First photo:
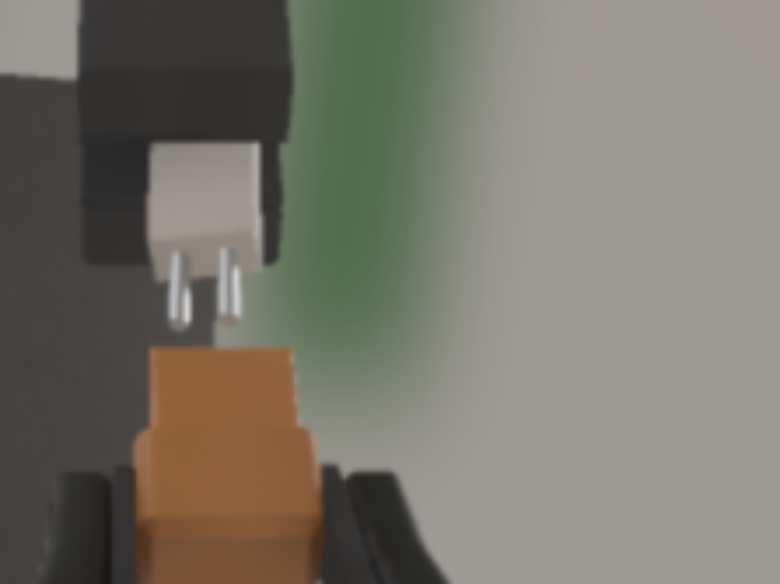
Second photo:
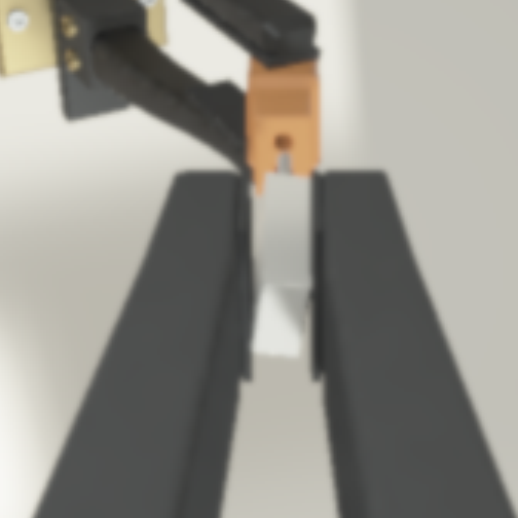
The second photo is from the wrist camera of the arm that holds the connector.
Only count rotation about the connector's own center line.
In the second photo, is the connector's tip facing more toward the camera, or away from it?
Away
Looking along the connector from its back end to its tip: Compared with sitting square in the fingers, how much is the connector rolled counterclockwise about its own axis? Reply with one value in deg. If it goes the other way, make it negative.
-9
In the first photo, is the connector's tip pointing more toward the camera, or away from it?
Toward
